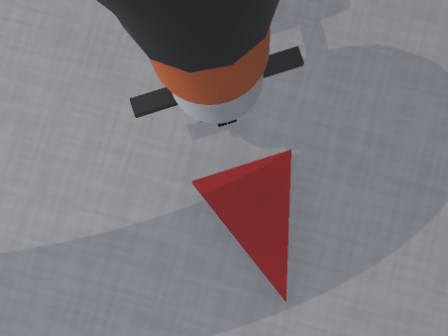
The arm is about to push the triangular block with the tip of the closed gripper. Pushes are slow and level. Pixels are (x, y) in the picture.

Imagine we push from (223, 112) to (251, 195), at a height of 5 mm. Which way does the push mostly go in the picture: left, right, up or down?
down

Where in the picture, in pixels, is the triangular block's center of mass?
(256, 211)

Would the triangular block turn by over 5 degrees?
No.
